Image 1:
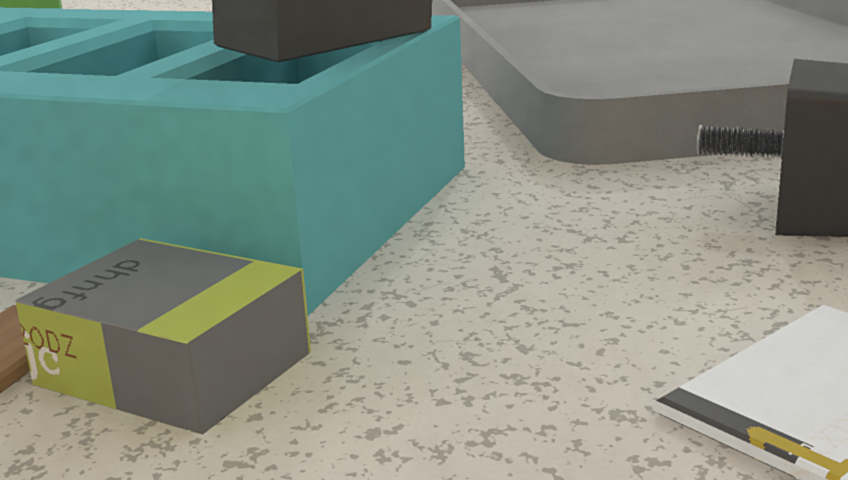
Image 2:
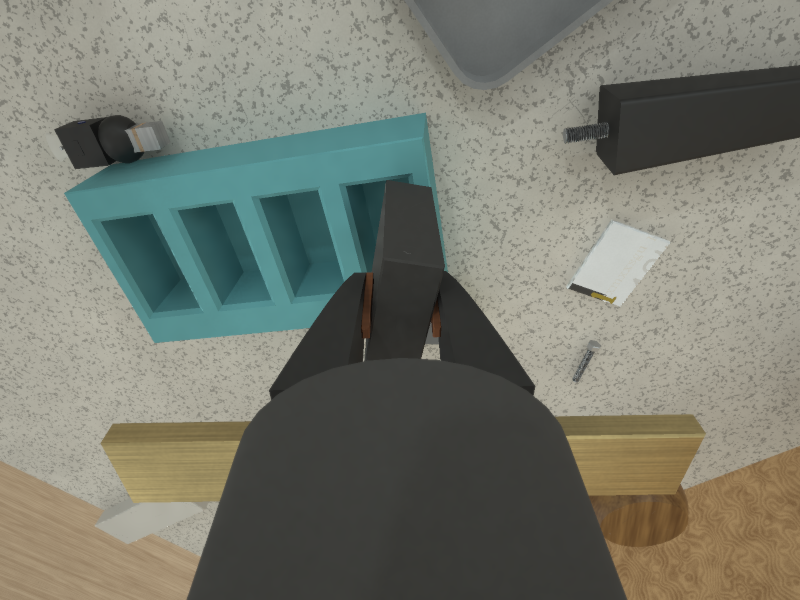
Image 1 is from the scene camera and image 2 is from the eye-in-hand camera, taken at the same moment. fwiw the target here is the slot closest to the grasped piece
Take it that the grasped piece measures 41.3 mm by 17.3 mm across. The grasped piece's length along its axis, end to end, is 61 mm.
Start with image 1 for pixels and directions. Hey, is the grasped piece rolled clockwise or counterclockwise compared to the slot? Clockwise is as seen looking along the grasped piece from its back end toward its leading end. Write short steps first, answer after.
Across its leading end, its midline runs from [247, 54] to [397, 24]
Matched to the slot, that would run from [278, 60] to [369, 20]
So it's rolled about 20° clockwise
So: Clockwise

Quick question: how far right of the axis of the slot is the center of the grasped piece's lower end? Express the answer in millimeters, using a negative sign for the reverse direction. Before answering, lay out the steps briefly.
Leading end at [327, 38], slot at [293, 49]
Gap along the axis ≈ 1.4 mm
Pushed straight in, it lands at [328, 46]
Its miss has a component of 35.0 px right
Scale that way ≈ 5.23 px/mm
Offset = 35.0 / 5.23 = 6.7 mm
So: 6.7

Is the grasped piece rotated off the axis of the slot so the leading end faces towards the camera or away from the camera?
Away

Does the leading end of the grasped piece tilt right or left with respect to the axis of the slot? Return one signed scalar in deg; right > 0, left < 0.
-4

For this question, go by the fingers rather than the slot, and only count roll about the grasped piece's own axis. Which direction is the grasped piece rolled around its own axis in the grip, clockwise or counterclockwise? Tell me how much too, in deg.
11° clockwise

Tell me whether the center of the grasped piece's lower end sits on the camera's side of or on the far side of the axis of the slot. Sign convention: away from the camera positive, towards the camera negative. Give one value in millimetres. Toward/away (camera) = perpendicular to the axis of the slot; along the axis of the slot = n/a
0.6
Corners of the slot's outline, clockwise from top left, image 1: [166, 75], [294, 24], [400, 26], [292, 80]
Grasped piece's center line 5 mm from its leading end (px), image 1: [327, 12]
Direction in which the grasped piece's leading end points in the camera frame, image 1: [-0.03, 0.92, 0.39]
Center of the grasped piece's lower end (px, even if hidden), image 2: [399, 231]
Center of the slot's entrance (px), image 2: [387, 239]
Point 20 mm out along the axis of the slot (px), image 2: [383, 264]
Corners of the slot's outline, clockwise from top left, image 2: [344, 188], [407, 178], [426, 285], [370, 291]
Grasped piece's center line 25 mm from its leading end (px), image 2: [400, 262]
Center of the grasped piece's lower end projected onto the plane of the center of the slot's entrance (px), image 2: [400, 230]
